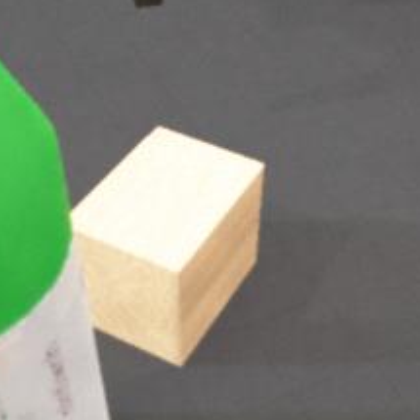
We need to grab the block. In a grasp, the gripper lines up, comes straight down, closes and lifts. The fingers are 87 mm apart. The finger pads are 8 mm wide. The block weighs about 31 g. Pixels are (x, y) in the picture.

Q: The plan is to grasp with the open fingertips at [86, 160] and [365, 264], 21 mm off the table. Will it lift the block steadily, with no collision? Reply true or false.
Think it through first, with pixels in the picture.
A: Way in: clear.
The fingers overlap it by 16 mm from their tips.
Width at the pads: 32 mm
Once gripped, the pads press on it head-on.
Weight: about 31 g
Center of mass: [169, 244], 17 mm horizontally from the middle of where it's gripped
The pads can hold that.
Answer: true
